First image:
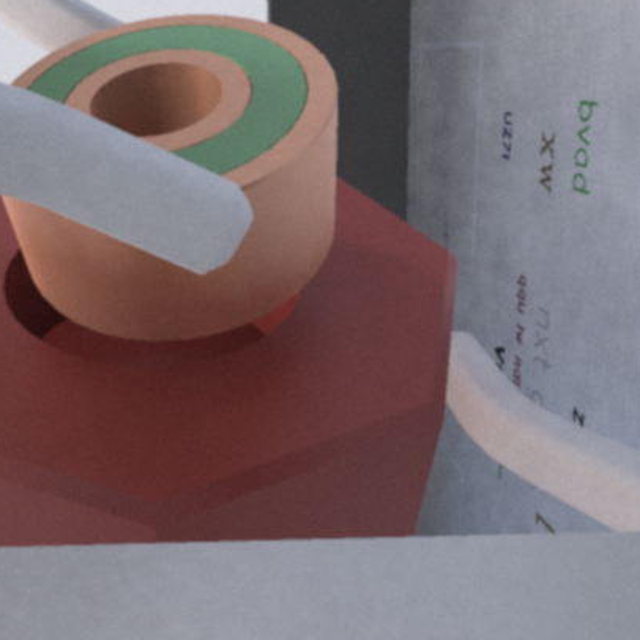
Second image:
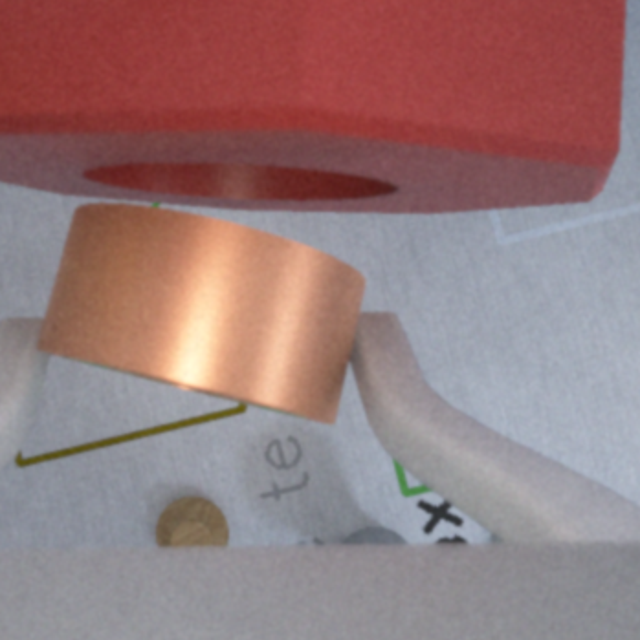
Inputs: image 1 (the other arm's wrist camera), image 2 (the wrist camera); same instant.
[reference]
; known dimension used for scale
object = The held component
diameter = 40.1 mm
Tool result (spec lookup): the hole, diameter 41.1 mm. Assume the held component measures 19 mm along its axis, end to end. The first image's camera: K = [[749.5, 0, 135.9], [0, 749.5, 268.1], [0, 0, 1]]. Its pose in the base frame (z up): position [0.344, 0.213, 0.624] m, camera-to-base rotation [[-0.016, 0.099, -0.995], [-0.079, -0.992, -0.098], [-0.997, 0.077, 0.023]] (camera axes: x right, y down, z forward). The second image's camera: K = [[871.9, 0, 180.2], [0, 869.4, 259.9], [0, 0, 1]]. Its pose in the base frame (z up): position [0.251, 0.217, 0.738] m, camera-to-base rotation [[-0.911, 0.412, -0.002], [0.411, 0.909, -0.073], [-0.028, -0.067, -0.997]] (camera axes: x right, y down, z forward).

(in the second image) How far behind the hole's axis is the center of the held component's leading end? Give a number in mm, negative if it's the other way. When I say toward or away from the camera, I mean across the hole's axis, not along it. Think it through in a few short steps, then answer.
The second image: leading end at [218, 250], hole at [237, 184]
The first image: leading end at [176, 222], hole at [151, 270]
Let g be the gap along the axis, d the offset away from the second image's camera, and s the offset to the right in the second image
s ≈ -2.2 mm
In the second image it looks 9.0 mm out along the axis: 0.99 g + 0.11 d = 9.0
In the first image it looks 3.5 mm across the axis (right is positive): 1.0 d - 0.05 s = 3.5
Solving: g = 8.7 mm, d = 3.4 mm
=> 3.4
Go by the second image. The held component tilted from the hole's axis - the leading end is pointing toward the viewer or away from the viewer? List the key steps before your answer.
If it were straight, the held component would be seen about 88° from end-on
It's seen about 80° from end-on
Its back end leans 88 - 80 = 8° toward the viewer, so its leading end points away from the viewer
=> Away
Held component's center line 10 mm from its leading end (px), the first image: [166, 161]
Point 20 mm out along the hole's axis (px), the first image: [147, 136]
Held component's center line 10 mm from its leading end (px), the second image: [200, 322]
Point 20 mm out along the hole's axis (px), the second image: [229, 336]
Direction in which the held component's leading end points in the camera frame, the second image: [0.24, -0.96, 0.15]
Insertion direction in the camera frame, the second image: [0.05, -1.00, 0.02]
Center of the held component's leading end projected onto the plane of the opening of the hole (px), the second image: [221, 186]
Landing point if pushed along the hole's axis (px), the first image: [176, 277]
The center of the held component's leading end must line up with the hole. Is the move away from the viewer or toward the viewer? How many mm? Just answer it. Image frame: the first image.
1.9 mm away
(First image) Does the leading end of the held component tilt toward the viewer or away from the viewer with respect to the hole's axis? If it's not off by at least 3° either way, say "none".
Away
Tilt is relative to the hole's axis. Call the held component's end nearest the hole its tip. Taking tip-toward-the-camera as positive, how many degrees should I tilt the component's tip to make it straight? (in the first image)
11 degrees
